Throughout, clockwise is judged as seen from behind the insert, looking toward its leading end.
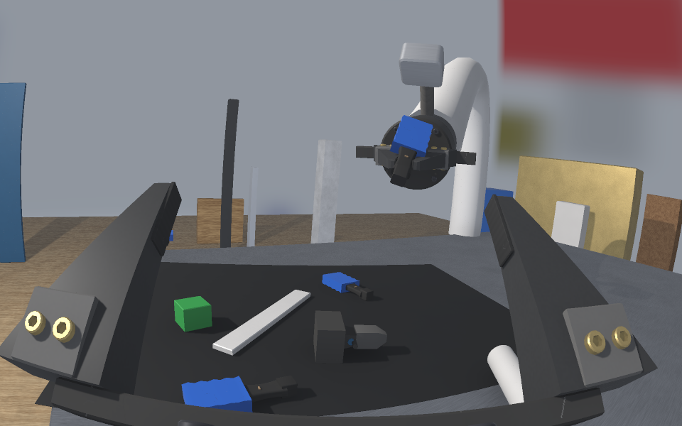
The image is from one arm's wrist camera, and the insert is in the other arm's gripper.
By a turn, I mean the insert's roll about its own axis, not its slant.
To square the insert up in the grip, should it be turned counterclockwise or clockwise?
clockwise

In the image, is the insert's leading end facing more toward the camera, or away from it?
toward
